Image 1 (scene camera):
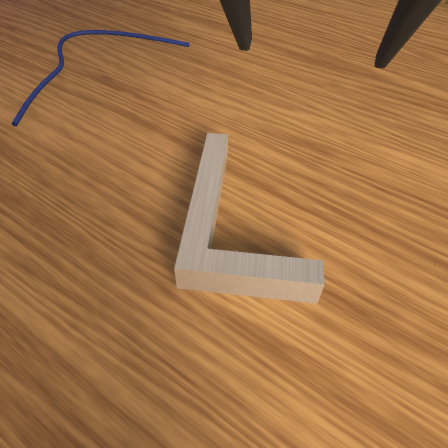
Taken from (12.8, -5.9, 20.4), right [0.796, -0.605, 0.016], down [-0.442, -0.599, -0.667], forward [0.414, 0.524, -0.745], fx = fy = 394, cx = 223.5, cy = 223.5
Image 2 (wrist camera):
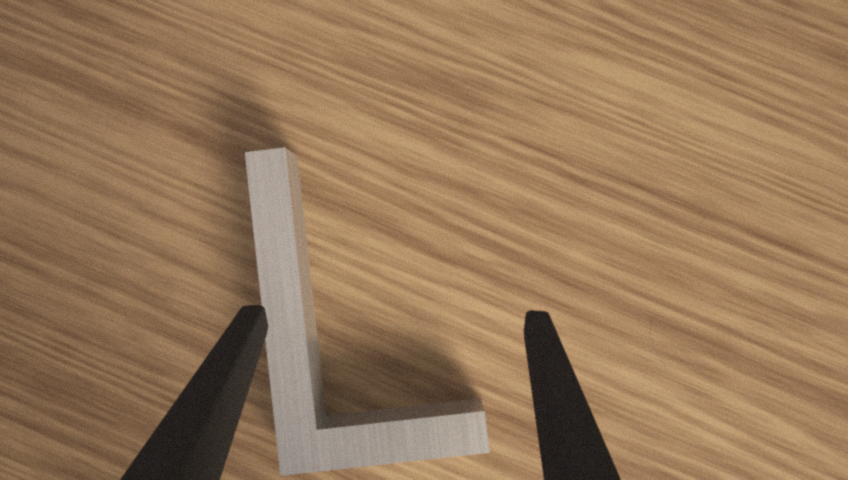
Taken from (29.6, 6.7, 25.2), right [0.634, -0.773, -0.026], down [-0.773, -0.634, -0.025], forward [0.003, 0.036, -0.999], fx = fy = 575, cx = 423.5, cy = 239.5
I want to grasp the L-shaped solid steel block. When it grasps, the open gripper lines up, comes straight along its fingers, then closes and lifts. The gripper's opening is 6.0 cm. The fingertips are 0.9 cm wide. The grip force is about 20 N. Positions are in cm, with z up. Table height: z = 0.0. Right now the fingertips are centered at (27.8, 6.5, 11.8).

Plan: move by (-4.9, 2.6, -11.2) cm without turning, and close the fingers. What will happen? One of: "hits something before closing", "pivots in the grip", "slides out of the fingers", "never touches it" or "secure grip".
secure grip

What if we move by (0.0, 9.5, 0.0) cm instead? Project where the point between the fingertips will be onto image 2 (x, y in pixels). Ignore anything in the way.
(86, 64)

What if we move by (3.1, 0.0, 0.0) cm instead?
(479, 216)
